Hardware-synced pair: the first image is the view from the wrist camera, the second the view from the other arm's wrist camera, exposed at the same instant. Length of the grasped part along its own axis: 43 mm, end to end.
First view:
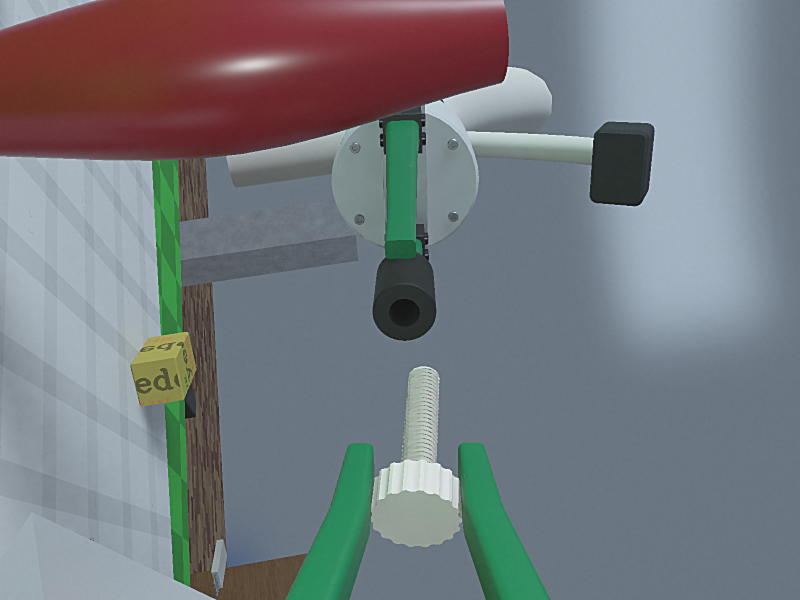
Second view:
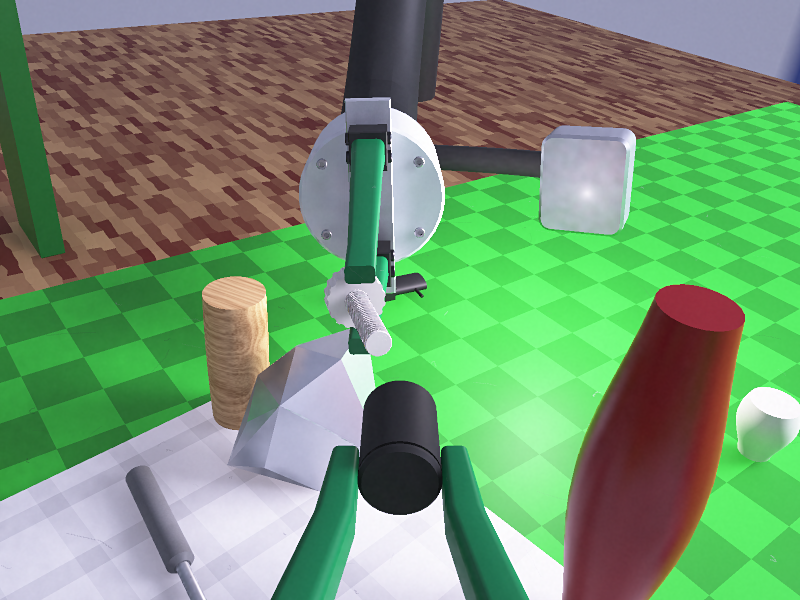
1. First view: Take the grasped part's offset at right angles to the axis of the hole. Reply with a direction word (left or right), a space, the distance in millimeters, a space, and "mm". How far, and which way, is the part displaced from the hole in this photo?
right 5.1 mm

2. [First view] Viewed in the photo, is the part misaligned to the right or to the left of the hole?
Right

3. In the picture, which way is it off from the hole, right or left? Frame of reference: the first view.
right

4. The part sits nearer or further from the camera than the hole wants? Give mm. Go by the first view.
Further, 5.8 mm.

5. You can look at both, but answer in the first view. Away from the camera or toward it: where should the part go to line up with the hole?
Toward it

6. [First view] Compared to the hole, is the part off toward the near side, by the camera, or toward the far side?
Toward the far side, 5.8 mm.

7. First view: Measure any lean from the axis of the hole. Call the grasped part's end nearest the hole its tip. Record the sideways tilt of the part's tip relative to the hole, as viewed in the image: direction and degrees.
Right, 3°

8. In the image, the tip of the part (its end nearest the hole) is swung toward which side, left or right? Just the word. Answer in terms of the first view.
right

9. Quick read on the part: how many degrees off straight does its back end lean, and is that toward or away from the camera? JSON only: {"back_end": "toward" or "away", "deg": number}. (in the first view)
{"back_end": "away", "deg": 13}

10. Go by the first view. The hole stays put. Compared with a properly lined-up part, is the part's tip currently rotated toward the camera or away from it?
The tip is rotated 13° toward the camera.

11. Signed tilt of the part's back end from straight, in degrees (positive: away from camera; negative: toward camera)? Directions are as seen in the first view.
+13°
